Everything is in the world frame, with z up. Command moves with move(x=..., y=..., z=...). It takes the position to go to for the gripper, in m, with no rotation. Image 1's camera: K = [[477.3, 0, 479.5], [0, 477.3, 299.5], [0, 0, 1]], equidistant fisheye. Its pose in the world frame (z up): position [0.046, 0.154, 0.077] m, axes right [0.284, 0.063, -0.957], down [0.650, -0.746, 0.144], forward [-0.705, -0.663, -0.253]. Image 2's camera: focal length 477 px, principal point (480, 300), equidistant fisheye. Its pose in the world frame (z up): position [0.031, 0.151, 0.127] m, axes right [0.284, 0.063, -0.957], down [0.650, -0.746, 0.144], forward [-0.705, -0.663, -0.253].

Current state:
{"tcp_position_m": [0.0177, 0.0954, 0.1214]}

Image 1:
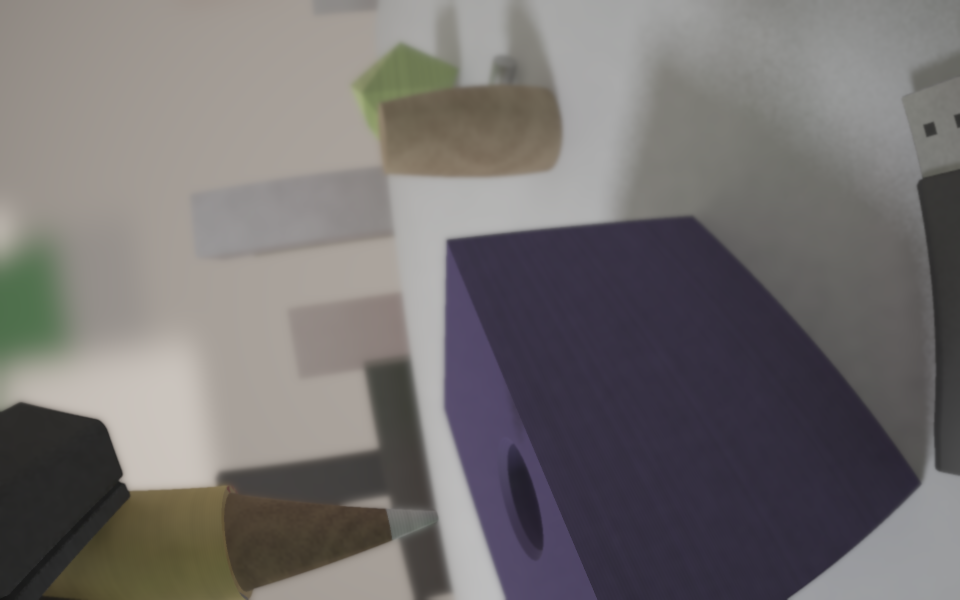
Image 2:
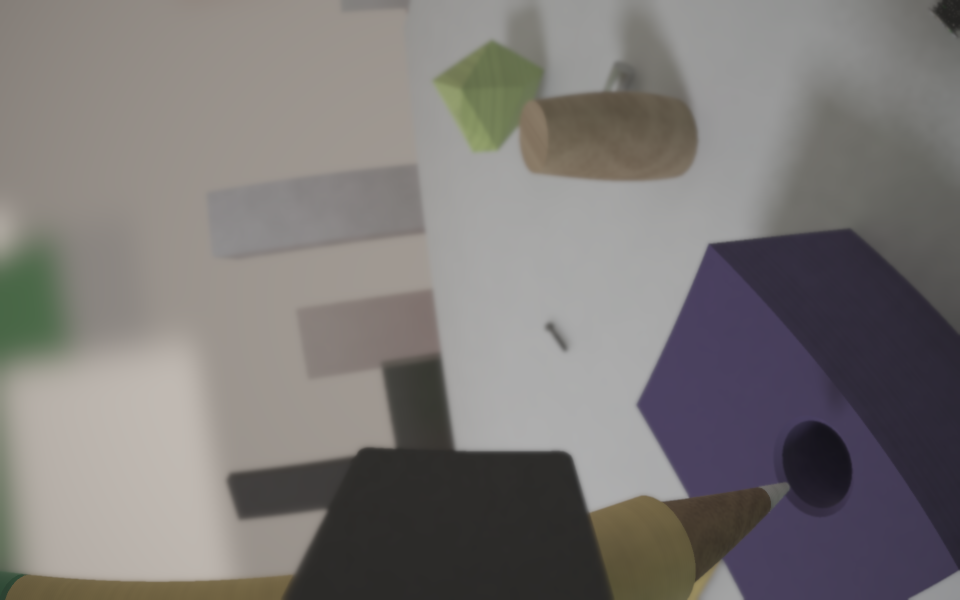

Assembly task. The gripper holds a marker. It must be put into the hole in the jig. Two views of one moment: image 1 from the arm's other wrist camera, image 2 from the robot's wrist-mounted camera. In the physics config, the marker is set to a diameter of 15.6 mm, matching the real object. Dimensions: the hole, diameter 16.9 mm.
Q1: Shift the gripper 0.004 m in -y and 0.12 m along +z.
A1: move(x=0.0177, y=0.0914, z=0.2414)
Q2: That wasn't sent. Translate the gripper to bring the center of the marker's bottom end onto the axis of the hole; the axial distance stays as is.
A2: move(x=0.0163, y=0.0908, z=0.1214)
